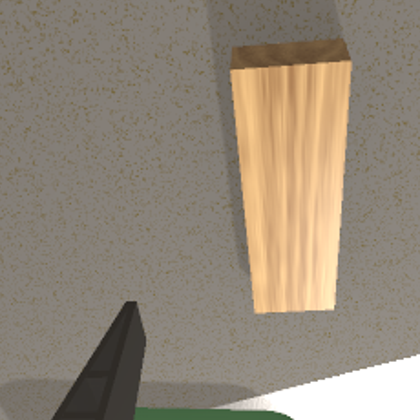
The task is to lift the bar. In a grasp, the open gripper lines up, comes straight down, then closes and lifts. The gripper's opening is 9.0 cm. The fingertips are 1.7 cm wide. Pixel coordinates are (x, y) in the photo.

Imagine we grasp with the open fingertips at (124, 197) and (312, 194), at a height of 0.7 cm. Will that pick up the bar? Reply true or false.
false
